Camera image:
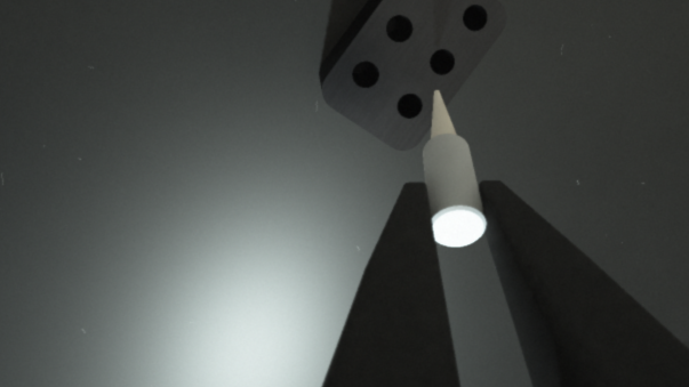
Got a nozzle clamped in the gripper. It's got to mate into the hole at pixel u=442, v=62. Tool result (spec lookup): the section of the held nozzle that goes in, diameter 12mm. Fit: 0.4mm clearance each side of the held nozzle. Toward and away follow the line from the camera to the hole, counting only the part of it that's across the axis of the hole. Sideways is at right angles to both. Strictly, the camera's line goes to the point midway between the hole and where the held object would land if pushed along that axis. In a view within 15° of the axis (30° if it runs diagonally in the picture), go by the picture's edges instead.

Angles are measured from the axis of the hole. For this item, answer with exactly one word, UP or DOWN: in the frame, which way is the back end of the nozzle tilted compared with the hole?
DOWN

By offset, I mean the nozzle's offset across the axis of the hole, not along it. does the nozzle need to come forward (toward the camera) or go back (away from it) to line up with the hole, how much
back, 1.1 mm

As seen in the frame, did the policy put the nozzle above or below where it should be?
Below

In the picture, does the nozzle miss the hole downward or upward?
It misses downward in the picture.
